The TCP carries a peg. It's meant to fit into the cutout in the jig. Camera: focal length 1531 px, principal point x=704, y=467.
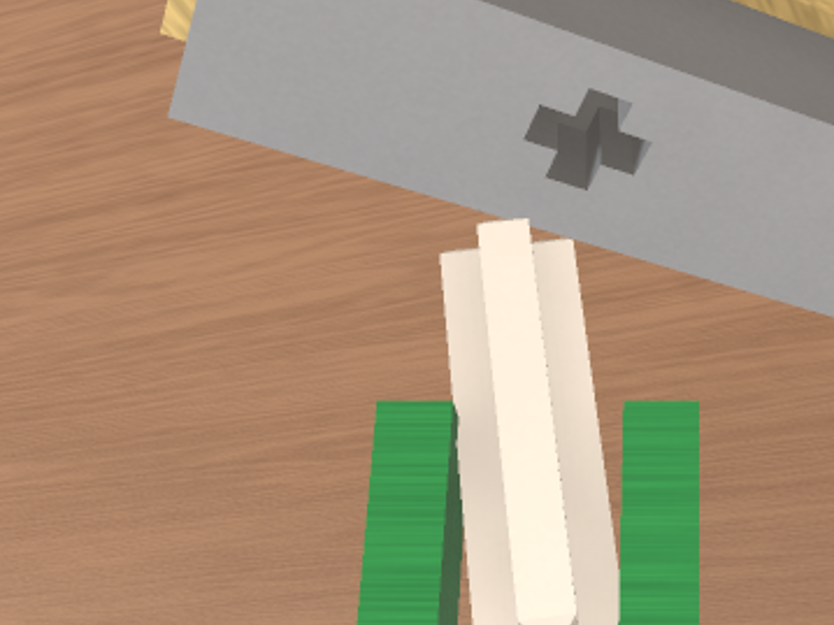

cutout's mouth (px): x=588, y=141

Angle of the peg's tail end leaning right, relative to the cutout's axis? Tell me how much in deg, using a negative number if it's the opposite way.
6

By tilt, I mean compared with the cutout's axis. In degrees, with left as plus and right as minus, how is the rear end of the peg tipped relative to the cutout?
-6°
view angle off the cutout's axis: 39°

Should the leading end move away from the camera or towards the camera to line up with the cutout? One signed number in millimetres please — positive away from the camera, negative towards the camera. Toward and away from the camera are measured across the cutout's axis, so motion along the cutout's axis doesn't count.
3

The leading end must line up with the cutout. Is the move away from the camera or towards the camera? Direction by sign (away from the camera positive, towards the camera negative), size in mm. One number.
3
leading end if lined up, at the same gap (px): x=590, y=276
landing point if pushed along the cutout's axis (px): x=512, y=118
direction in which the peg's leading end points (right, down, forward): [-0.15, -0.88, 0.46]

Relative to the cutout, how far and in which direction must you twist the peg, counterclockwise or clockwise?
Twist it 25° clockwise.

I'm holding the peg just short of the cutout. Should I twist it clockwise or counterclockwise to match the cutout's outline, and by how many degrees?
Clockwise, 25 degrees.
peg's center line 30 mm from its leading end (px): x=541, y=543
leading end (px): x=508, y=254

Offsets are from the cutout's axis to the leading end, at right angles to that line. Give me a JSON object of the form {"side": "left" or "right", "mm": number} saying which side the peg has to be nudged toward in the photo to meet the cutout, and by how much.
{"side": "right", "mm": 8}
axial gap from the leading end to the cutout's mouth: 20 mm

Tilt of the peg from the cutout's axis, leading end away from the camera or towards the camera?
towards

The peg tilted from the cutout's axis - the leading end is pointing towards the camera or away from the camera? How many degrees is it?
towards, 11°
